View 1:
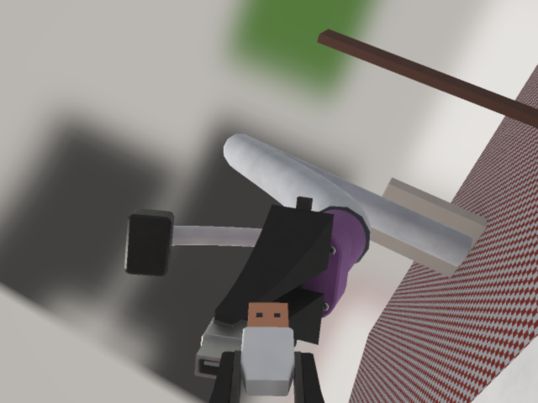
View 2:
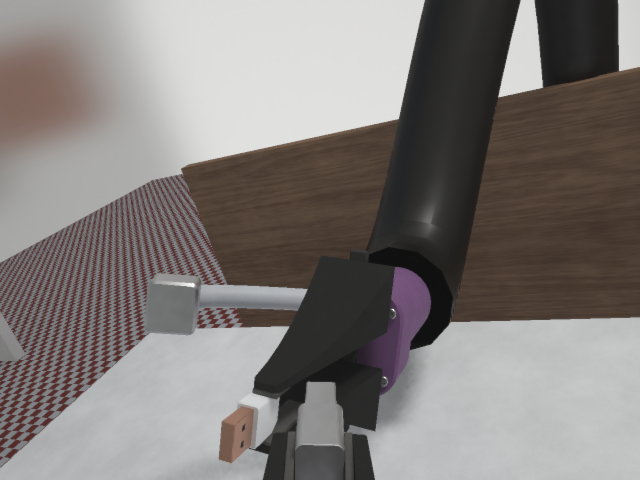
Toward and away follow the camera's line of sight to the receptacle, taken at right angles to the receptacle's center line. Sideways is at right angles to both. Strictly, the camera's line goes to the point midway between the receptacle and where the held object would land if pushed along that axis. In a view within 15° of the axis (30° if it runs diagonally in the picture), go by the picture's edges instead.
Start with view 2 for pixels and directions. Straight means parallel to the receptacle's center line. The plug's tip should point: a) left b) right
b

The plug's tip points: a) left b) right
a

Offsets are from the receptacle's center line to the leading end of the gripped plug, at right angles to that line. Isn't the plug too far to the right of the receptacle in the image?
No

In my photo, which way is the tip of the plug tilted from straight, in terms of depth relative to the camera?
Toward the camera

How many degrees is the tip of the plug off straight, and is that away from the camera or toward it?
5°, toward the camera

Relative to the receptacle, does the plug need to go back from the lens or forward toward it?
Forward toward the lens, 20.0 mm.

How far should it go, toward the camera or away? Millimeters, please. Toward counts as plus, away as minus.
+20.0 mm
